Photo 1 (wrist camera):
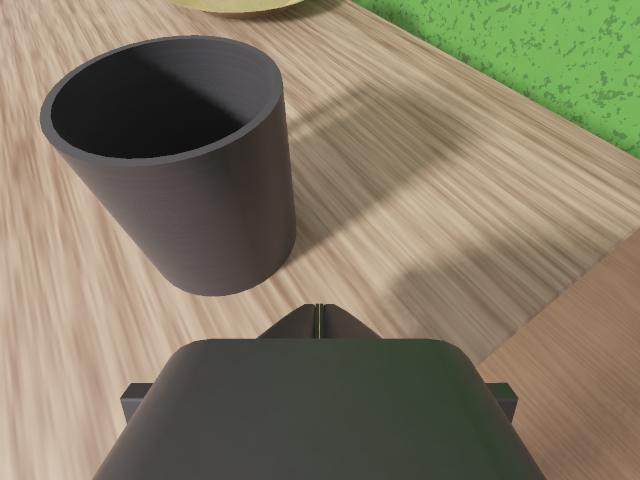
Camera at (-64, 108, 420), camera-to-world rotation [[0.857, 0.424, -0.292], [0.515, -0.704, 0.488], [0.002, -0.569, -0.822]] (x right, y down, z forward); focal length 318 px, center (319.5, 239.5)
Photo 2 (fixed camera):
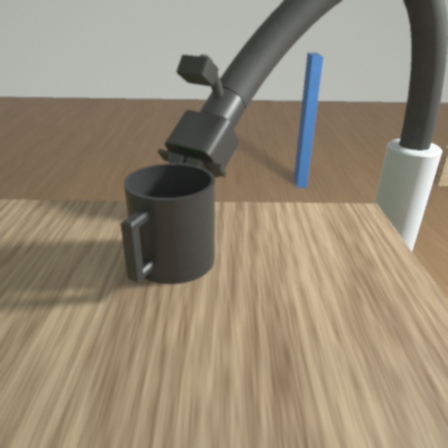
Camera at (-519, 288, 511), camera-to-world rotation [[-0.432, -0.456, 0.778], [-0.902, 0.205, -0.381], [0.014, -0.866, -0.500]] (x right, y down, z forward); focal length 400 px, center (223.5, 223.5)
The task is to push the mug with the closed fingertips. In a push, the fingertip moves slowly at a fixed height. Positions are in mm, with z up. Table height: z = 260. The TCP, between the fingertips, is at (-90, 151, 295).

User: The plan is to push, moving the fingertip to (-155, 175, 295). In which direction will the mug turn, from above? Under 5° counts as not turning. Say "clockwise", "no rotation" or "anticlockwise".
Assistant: no rotation

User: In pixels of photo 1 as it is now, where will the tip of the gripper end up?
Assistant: (235, 211)

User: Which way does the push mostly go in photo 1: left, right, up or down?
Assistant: up

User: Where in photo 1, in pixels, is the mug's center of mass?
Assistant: (209, 179)

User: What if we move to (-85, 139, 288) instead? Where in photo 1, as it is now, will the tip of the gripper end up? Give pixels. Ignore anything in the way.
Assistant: (314, 350)

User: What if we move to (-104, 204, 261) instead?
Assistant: (345, 251)
